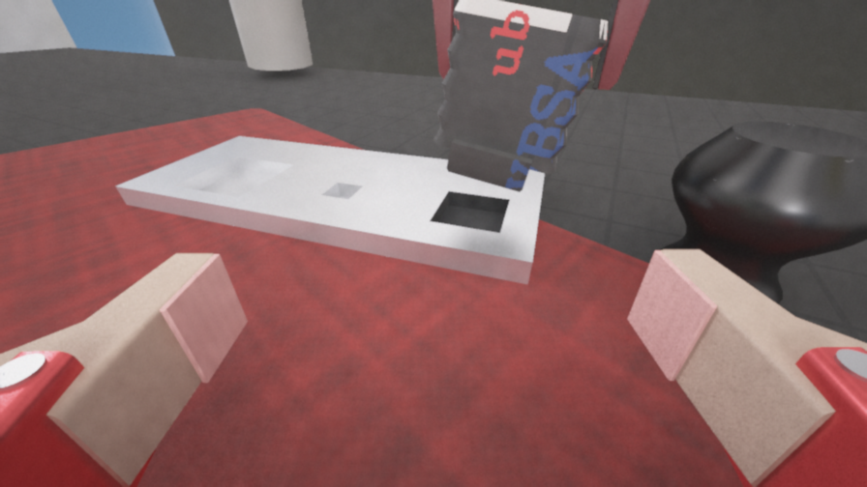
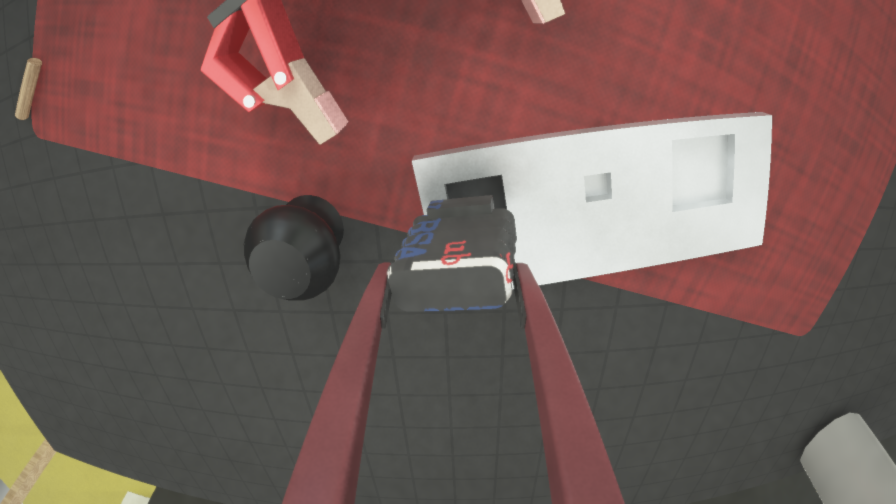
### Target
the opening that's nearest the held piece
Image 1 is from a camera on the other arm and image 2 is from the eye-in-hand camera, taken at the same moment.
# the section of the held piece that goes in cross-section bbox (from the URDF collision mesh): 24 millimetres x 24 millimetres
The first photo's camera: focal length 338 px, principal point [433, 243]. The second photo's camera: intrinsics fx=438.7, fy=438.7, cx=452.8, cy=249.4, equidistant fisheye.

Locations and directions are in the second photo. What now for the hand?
Tilt the held piece's back end 9° right and 3° to the near side, pivoting on its tip. Shift the held piece 5 mm right and 1 mm to the near side. Then push it straight in.
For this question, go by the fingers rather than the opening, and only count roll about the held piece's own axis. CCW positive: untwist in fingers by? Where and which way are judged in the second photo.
-10°
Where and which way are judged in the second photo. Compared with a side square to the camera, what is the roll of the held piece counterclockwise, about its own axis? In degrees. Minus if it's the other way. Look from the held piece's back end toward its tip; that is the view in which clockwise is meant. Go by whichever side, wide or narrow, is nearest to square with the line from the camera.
24
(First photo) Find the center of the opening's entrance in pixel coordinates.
[471, 209]
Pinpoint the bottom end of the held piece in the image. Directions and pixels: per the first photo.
[490, 169]
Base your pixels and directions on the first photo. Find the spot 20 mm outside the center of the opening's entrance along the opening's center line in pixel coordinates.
[475, 156]
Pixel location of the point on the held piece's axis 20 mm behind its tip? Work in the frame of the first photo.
[506, 107]
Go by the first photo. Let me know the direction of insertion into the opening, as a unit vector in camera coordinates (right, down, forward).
[0.01, 0.82, 0.58]
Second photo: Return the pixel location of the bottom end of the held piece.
[466, 224]
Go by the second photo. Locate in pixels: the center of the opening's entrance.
[477, 206]
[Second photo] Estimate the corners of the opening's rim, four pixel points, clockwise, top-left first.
[444, 184], [501, 174], [509, 227], [454, 236]
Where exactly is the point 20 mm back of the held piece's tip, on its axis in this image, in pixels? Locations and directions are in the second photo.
[458, 249]
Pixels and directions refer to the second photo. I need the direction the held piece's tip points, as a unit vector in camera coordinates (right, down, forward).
[0.16, -0.50, 0.85]
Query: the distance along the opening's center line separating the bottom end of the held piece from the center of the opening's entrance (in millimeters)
16
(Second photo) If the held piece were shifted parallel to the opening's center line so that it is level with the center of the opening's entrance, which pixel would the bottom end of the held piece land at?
[466, 209]
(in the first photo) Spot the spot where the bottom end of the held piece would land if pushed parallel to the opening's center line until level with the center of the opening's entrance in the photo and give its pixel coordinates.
[486, 210]
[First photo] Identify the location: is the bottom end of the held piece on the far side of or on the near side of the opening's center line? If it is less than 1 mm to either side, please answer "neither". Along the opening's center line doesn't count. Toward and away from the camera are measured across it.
neither
